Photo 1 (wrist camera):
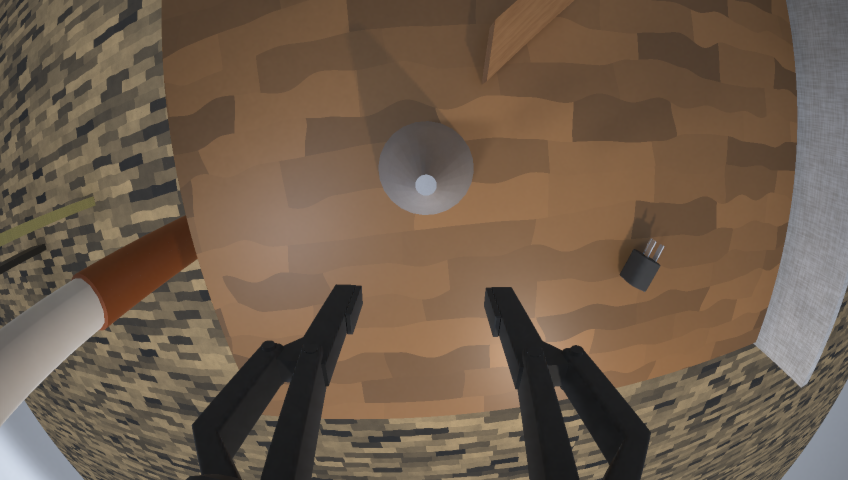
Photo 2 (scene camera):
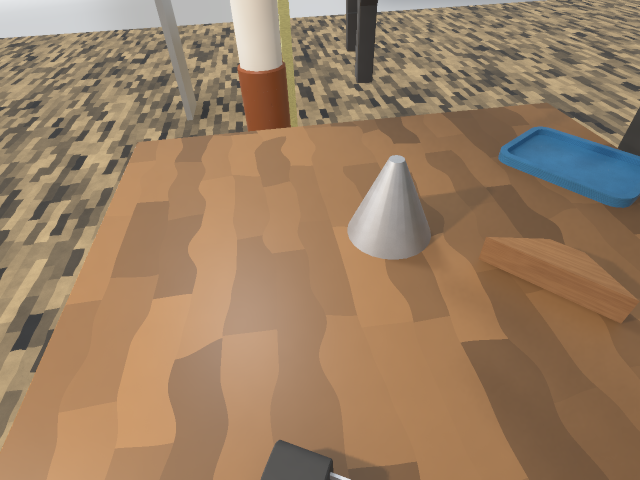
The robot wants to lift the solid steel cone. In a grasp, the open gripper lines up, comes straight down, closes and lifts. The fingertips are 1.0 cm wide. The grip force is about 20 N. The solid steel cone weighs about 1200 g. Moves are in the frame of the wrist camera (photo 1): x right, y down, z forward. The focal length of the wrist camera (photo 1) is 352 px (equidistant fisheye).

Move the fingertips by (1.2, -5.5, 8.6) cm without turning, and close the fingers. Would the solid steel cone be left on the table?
Yes.

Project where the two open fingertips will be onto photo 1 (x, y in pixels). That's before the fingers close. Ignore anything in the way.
(401, 196) and (480, 197)

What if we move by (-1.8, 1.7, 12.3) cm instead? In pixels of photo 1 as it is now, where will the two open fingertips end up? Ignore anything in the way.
(367, 291) and (436, 293)

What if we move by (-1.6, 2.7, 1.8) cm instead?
(340, 339) and (447, 343)

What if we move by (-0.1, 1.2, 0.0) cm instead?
(361, 320) and (482, 322)

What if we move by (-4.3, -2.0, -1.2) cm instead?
(263, 251) and (386, 254)

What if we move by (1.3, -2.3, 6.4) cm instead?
(400, 242) and (488, 244)

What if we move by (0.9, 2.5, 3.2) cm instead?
(389, 330) and (489, 331)

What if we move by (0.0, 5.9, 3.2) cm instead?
(375, 386) and (471, 388)

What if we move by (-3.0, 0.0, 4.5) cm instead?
(325, 281) and (418, 284)
